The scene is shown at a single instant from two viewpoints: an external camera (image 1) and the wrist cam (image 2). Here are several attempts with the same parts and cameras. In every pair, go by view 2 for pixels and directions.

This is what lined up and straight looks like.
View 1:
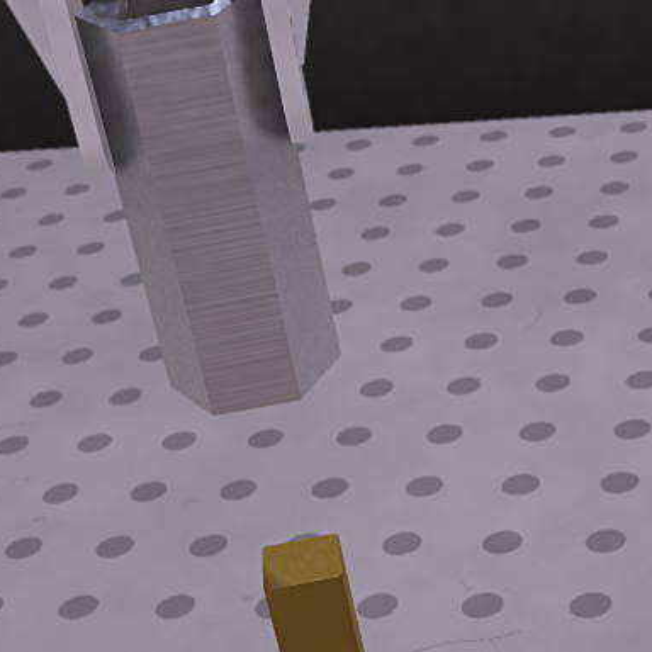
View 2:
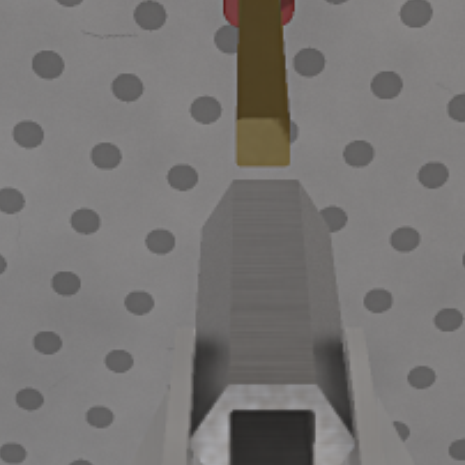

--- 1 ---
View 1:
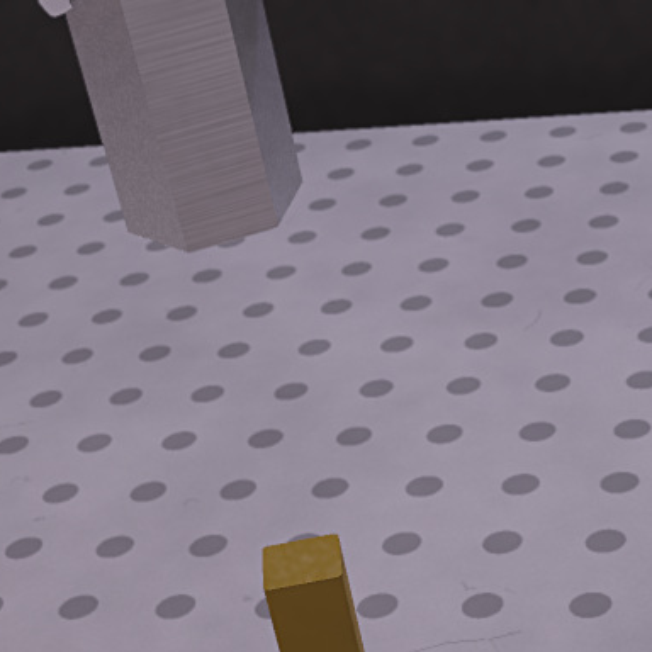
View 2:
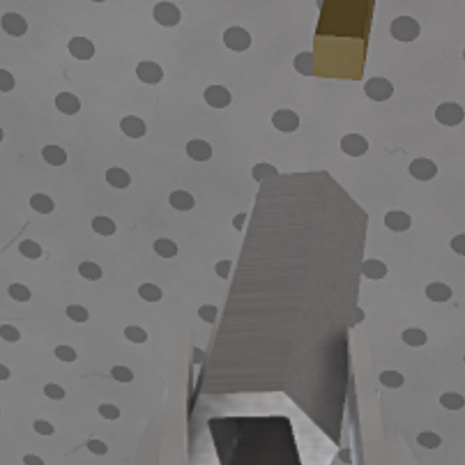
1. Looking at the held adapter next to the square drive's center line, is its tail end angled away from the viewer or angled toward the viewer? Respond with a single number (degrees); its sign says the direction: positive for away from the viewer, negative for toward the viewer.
-4
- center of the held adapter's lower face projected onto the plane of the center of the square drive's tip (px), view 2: x=338, y=57

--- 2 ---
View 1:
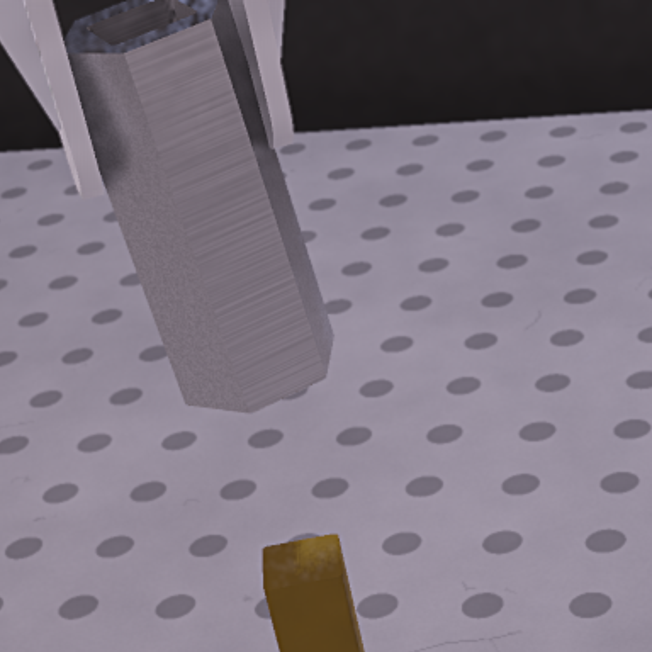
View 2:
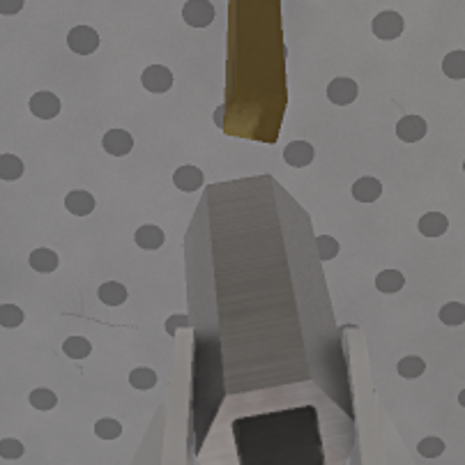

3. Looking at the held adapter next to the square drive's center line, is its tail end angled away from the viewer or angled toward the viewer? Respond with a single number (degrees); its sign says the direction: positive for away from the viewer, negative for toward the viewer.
1
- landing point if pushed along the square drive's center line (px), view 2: x=246, y=151

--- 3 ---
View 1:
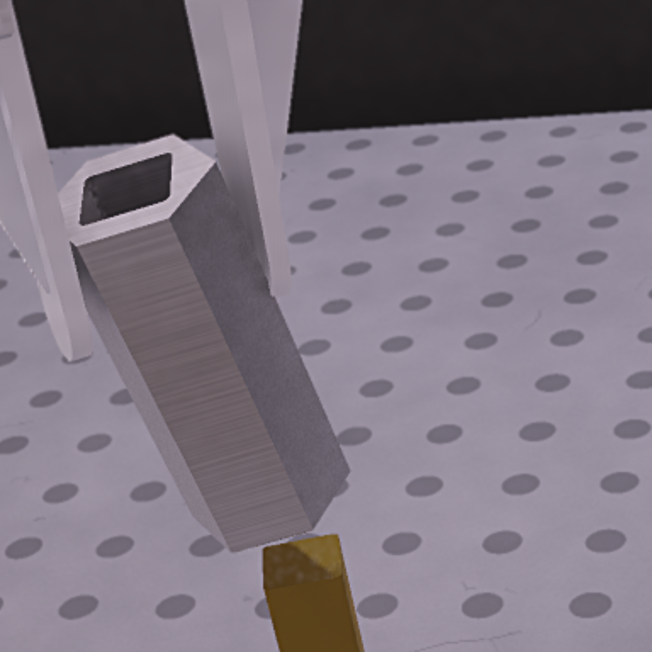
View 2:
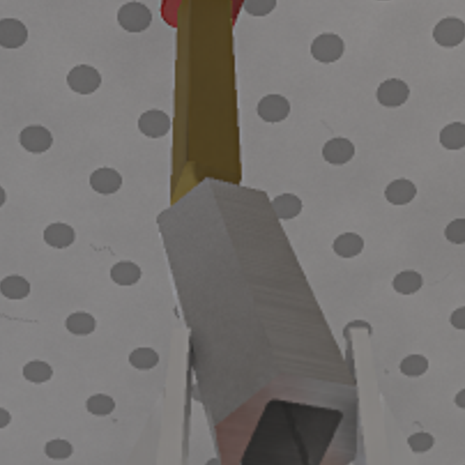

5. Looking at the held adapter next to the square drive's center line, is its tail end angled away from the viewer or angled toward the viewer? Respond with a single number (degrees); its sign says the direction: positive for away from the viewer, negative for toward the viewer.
-4
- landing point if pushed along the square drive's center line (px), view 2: x=215, y=192
